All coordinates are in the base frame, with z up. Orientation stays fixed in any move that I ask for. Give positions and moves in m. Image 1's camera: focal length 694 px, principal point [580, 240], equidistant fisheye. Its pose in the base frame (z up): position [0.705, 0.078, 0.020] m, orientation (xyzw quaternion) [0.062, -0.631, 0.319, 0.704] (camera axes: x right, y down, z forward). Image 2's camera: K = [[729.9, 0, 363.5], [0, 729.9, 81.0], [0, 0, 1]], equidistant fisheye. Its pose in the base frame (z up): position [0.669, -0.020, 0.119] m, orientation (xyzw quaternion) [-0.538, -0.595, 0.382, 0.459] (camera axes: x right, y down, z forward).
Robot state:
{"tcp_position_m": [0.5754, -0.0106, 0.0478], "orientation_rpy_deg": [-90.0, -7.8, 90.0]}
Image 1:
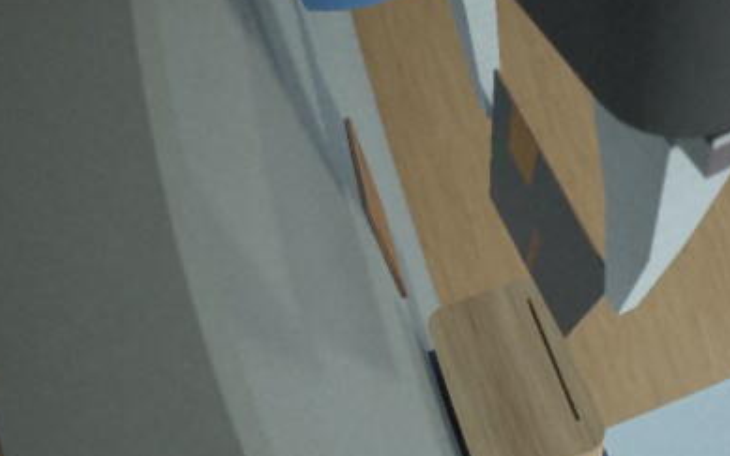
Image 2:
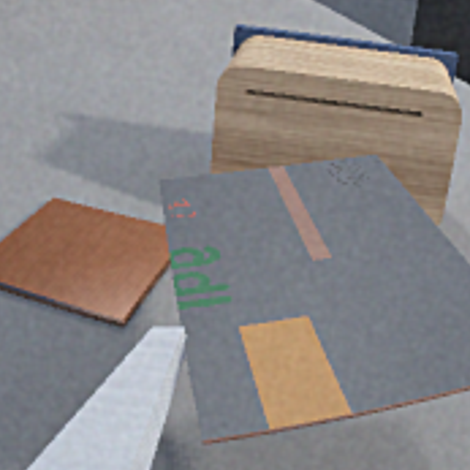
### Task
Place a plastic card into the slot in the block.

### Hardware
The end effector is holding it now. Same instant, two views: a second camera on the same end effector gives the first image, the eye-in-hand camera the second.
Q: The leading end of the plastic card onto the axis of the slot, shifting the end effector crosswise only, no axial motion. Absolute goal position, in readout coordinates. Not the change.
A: [0.5754, 0.0028, 0.0496]

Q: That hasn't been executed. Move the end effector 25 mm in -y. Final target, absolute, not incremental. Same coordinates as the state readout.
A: [0.5754, -0.0356, 0.0478]
